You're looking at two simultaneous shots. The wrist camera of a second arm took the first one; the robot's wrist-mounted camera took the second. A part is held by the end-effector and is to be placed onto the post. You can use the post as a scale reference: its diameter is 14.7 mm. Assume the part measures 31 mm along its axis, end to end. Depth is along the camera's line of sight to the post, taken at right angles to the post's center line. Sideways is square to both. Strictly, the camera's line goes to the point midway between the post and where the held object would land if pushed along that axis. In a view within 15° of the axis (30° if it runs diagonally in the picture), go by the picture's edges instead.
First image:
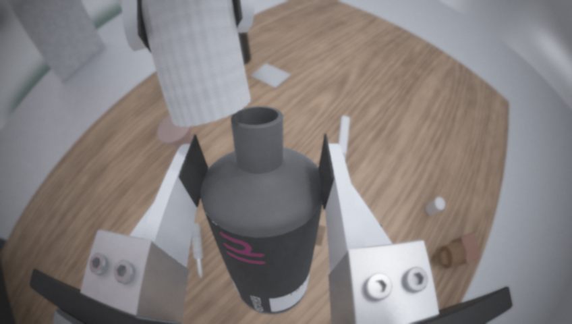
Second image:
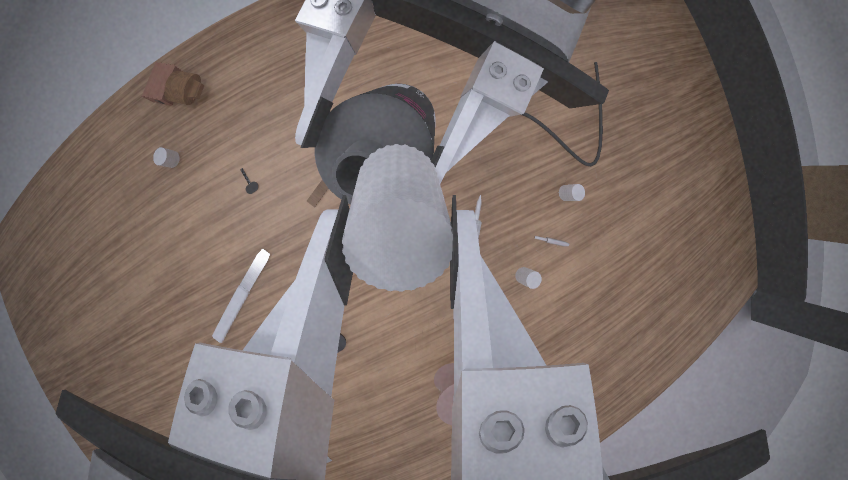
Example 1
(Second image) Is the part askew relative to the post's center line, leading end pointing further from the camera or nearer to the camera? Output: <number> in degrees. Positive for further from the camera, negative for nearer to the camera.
-1

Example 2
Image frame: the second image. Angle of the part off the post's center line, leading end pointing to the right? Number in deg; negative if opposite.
-8
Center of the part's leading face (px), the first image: [211, 108]
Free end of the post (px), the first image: [256, 115]
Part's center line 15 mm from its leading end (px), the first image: [196, 52]
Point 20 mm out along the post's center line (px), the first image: [253, 42]
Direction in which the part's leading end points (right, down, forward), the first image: [0.13, 0.82, 0.55]
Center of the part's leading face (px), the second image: [397, 182]
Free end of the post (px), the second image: [356, 176]
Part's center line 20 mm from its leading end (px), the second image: [398, 220]
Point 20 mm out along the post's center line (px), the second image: [336, 204]
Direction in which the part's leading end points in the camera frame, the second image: [-0.07, -0.56, 0.83]
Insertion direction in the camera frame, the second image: [0.04, -0.49, 0.87]
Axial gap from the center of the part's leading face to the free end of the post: 4.4 mm
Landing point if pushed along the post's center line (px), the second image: [399, 176]
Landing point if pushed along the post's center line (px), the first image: [213, 123]

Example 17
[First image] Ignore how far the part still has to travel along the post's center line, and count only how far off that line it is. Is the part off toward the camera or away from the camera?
toward the camera

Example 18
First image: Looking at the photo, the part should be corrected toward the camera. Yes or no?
No
